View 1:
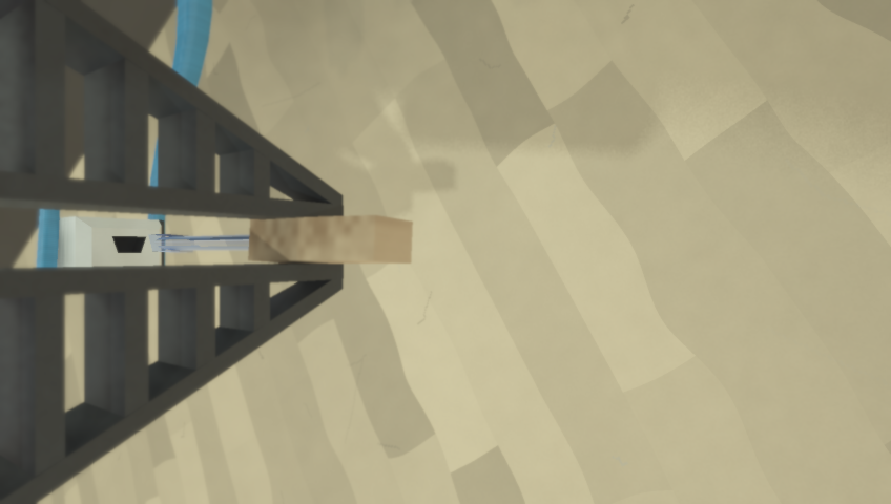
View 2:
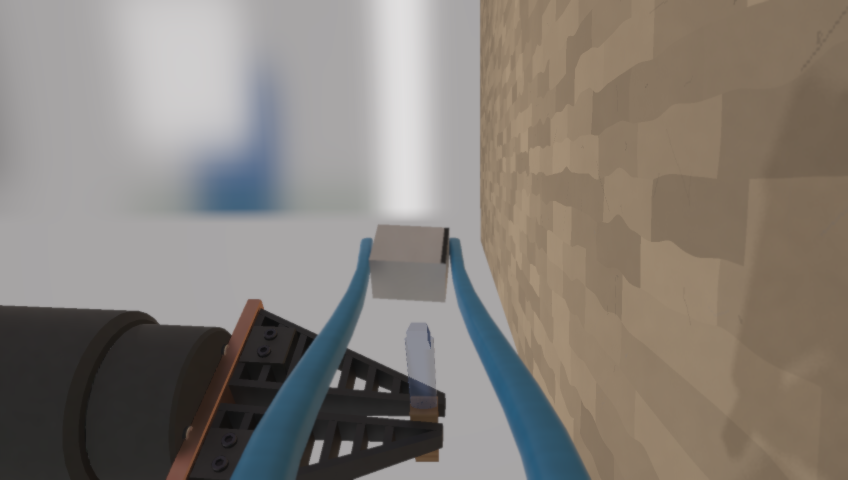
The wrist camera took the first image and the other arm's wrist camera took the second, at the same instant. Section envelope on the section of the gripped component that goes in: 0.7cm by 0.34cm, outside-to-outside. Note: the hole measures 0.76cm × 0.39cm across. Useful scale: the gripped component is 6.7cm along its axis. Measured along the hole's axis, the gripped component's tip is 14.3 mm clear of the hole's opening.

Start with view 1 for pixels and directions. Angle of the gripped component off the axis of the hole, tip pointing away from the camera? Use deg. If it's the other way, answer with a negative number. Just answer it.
-2
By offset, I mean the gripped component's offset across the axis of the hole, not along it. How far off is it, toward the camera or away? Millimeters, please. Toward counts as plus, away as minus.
-0.9 mm
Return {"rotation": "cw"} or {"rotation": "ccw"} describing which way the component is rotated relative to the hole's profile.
{"rotation": "cw"}
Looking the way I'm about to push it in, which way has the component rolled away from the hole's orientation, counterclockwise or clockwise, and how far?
Clockwise, 4°.
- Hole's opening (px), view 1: (129, 244)
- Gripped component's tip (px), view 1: (163, 244)
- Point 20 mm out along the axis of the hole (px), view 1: (171, 244)
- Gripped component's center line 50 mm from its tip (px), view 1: (317, 241)
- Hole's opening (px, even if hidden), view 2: (413, 290)
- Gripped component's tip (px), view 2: (418, 326)
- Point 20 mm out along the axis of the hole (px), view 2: (415, 339)
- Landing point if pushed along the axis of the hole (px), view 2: (417, 291)
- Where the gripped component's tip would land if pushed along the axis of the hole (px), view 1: (133, 244)
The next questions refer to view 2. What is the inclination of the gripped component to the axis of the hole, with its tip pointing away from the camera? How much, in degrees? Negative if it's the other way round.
0
